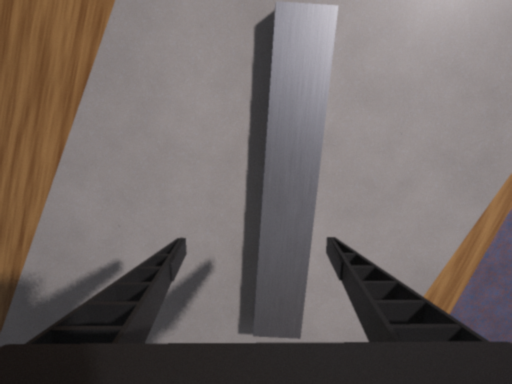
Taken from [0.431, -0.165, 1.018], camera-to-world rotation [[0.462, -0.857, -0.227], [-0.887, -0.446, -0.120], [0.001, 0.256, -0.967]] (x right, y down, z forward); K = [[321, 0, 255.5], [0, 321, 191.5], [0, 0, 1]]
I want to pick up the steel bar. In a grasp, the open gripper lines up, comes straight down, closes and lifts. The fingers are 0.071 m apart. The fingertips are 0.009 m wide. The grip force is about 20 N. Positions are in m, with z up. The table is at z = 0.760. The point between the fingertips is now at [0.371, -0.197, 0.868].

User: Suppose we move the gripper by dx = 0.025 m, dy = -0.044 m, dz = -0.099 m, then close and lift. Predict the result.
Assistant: A finger hits the steel bar on the way in.

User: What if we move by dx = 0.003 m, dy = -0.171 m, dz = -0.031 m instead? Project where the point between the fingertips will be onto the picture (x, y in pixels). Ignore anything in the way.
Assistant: [486, 332]

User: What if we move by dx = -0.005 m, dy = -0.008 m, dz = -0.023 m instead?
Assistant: [264, 242]
